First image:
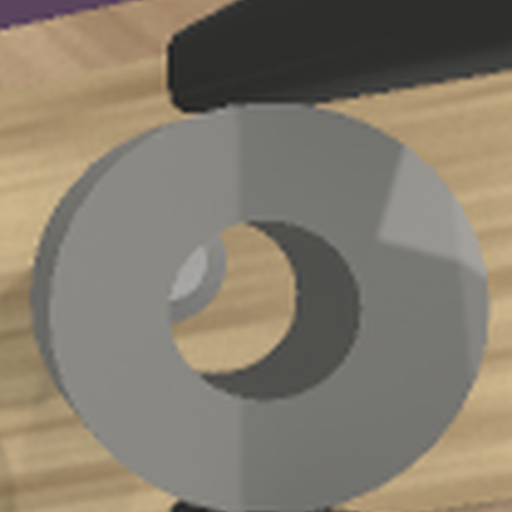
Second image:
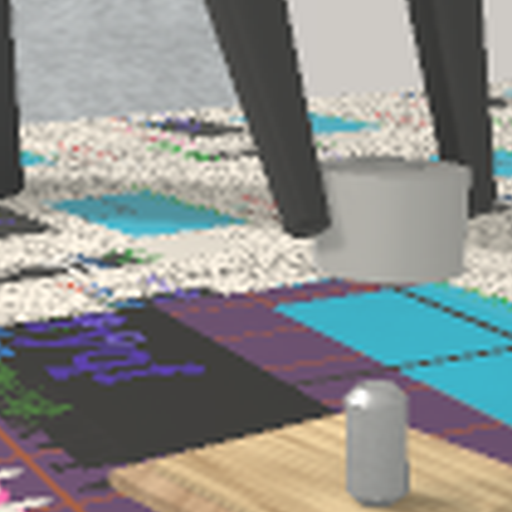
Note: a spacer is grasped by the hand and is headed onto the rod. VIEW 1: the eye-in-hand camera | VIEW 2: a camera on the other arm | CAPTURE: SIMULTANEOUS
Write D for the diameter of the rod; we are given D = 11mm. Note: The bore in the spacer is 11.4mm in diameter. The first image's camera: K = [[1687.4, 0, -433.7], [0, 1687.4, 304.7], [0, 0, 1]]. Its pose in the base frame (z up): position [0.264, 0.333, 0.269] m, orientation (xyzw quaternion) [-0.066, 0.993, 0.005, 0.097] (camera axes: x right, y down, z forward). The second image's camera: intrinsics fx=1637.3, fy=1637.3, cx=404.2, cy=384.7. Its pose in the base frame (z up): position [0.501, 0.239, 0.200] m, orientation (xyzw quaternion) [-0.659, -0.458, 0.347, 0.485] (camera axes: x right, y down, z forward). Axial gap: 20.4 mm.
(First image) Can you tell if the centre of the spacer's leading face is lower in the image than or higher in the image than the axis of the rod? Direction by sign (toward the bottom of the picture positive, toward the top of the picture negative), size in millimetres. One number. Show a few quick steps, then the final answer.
Leading end at (214,295), rod at (163,260)
Gap along the axis ≈ 20.4 mm
Pushed straight on, it lands at (170,297)
Its miss has a component of 36.8 px toward the bottom of the picture
Scale that way ≈ 11.74 px/mm
Offset = 36.8 / 11.74 = 3.1 mm
Final answer: 3.1
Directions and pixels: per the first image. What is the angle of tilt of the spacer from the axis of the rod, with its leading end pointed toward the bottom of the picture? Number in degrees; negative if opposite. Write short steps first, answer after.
Leading end at (214,295)
10 mm back along its center line: (240,303)
If it were straight, that would be at (241,294)
The difference has a component of 9.2 px toward the bottom of the picture
At about 14.82 px/mm, that's 9.2 / 14.82 = 0.6 mm
Its tail end leans asin(0.6 / 10) = 3° that way, so its leading end points toward the top of the picture
Final answer: -3
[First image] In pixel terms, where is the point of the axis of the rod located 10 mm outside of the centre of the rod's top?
(182,257)
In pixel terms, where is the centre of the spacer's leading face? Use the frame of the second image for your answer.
(388,269)
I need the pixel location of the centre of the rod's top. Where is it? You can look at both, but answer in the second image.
(375,386)
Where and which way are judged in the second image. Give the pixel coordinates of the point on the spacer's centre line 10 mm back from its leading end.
(390,211)
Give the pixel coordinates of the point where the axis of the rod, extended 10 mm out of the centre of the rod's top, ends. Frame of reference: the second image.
(374,330)
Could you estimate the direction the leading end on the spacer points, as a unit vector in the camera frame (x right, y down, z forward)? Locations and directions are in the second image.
[-0.04, 0.96, 0.26]
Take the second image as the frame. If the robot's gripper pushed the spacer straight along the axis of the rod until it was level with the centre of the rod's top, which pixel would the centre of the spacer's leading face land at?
(390,383)
